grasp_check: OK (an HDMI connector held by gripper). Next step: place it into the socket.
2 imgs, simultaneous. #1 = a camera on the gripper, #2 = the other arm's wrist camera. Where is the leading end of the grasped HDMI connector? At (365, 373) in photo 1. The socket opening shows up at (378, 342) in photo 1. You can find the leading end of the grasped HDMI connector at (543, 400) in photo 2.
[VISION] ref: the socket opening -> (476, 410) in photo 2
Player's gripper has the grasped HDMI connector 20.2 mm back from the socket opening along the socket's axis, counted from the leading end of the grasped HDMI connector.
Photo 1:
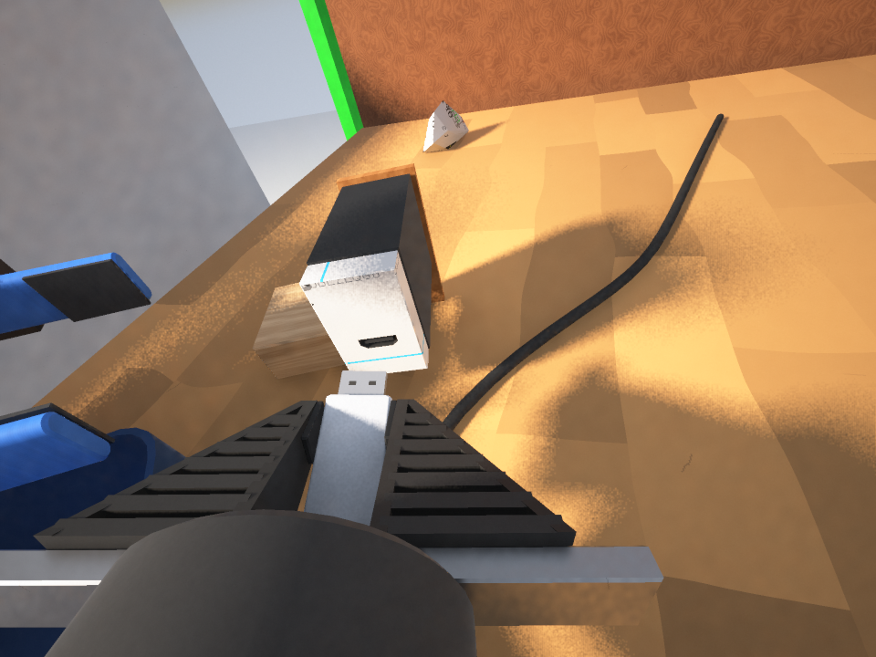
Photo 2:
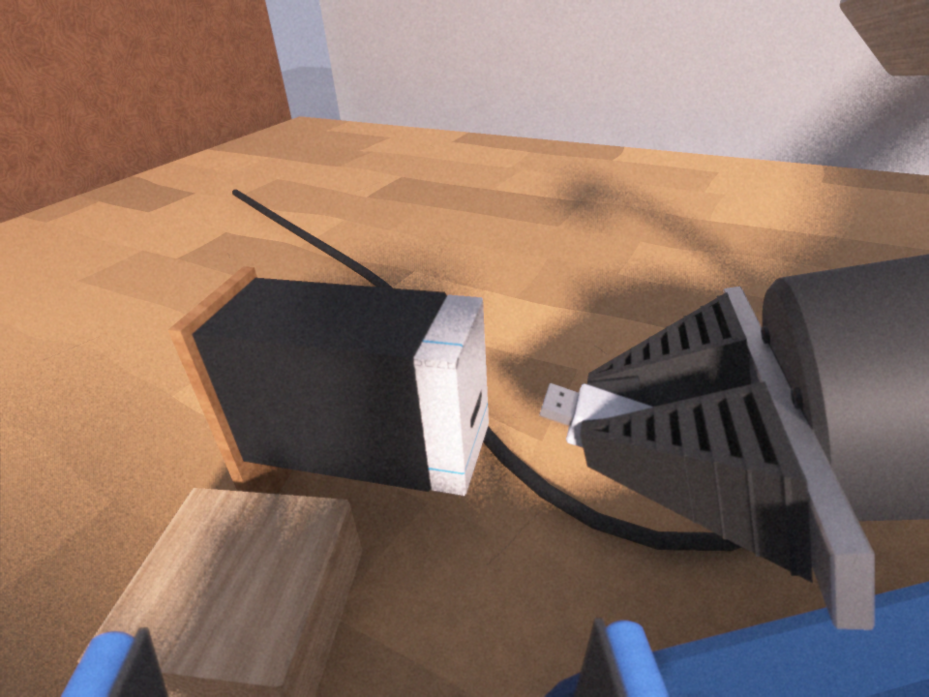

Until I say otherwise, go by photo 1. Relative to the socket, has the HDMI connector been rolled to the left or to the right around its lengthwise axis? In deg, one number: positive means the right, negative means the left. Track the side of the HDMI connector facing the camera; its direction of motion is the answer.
+10

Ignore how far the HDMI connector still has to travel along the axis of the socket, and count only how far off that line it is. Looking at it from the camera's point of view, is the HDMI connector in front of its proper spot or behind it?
front

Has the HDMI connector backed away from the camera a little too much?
No

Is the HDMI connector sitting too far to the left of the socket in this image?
Yes
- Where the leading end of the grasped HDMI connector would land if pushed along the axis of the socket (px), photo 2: (475, 392)
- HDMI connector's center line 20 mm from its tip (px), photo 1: (356, 436)

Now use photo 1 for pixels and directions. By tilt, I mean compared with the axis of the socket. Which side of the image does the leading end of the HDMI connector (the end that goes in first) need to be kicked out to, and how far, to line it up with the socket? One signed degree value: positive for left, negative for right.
-2°

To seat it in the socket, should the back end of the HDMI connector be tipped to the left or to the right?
left

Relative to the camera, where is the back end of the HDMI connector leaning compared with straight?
Away from the camera

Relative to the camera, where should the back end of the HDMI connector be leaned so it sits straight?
Toward the camera

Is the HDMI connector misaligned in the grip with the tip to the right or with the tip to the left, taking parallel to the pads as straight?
Right
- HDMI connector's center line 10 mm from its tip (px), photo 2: (577, 412)
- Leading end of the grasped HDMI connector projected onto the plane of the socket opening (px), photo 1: (373, 329)
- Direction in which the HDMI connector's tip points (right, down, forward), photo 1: [0.02, -0.85, 0.53]
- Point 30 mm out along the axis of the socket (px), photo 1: (367, 411)
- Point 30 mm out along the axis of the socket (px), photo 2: (577, 423)
